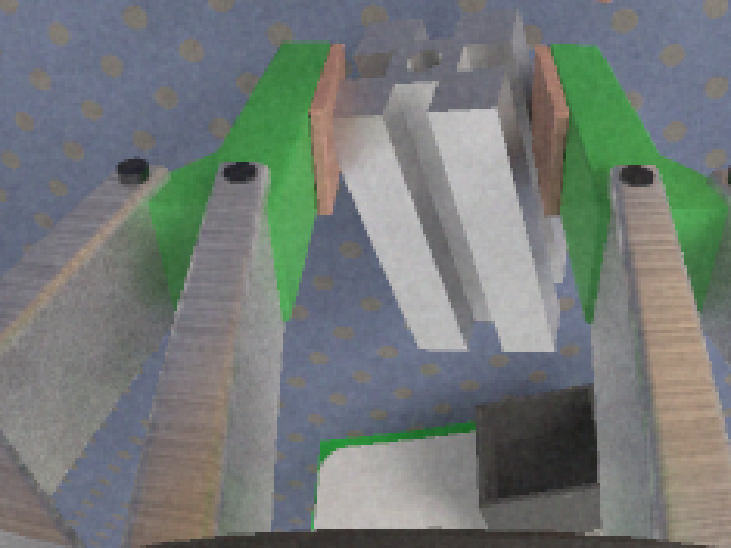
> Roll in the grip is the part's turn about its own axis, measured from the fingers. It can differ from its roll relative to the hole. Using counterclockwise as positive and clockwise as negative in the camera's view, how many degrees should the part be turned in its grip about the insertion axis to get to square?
+12°
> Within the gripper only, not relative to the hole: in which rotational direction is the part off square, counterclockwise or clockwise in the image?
Clockwise
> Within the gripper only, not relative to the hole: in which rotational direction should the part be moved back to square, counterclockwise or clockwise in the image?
Counterclockwise
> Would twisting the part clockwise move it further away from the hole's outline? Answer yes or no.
Yes
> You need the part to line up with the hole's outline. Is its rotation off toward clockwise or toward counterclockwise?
It's off toward clockwise.
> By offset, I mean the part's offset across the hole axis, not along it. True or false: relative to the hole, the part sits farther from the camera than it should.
True
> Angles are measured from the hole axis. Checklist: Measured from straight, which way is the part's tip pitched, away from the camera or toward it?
The tip is pitched 4° away from the camera.
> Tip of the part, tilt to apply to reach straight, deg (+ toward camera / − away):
4°
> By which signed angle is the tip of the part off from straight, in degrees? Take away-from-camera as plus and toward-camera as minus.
+4°
